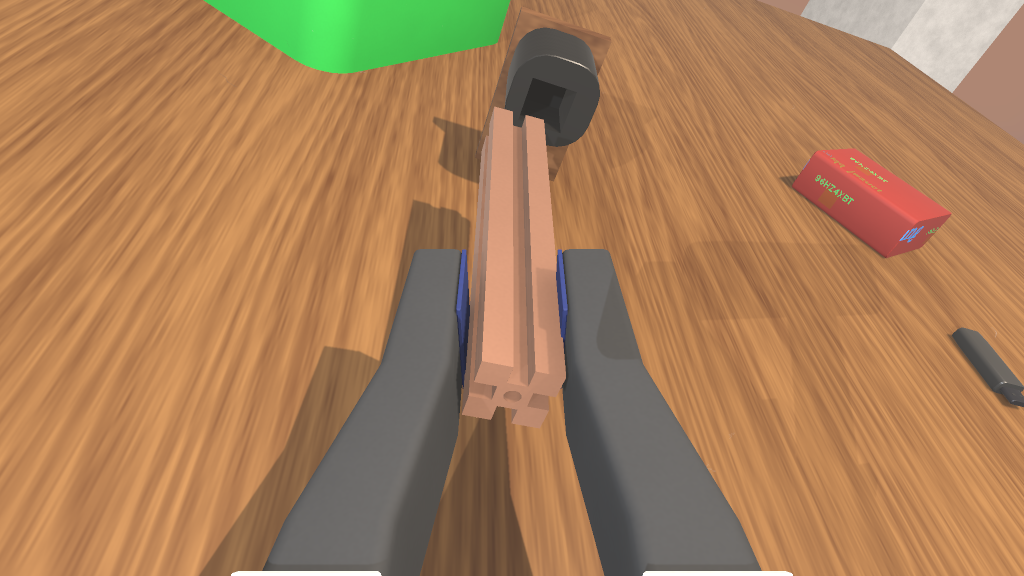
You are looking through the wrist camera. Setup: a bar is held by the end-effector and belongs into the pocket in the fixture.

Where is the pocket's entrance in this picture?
[547, 106]

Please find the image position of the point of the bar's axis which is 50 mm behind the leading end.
[512, 235]

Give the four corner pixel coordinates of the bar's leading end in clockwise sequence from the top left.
[494, 106], [543, 119], [528, 163], [481, 151]

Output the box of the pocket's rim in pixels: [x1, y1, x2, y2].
[518, 77, 576, 133]

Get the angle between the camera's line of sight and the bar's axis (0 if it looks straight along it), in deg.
27.1°

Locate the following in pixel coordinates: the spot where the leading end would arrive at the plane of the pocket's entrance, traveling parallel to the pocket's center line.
[514, 98]

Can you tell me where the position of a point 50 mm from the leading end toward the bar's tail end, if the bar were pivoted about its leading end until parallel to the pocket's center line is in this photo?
[506, 230]

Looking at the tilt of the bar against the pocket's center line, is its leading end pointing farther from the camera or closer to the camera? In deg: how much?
closer, 1.4°

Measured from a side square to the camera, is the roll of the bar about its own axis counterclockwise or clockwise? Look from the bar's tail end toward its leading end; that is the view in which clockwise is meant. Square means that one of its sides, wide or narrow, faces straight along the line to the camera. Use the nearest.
clockwise

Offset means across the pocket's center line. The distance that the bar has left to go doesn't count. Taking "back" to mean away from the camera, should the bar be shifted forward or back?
back

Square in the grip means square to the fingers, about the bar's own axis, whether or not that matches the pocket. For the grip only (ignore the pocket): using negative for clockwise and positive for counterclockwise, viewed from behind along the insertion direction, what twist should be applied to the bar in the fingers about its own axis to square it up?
16.0°

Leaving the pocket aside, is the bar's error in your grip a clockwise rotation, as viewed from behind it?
Yes

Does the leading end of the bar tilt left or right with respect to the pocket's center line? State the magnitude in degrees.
left, 1.5°

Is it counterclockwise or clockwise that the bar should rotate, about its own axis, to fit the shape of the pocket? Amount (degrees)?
clockwise, 1.7°

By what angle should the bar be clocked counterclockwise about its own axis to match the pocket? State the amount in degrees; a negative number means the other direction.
-1.7

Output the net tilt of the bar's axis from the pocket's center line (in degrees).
2.1°
